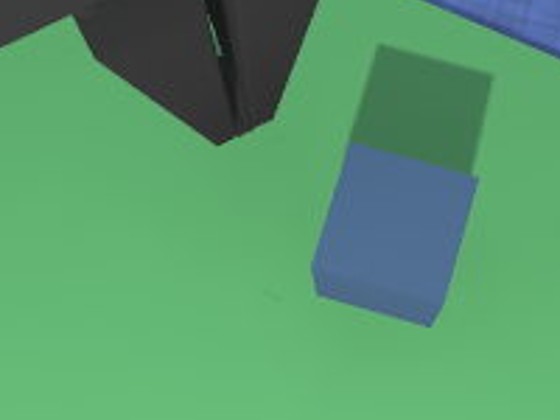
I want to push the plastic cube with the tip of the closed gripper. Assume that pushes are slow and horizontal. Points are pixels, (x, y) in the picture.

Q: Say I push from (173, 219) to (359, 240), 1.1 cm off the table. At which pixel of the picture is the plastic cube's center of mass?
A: (392, 240)

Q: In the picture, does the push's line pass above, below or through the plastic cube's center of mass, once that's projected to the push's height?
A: Through it

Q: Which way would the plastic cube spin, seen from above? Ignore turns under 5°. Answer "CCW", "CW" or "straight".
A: straight
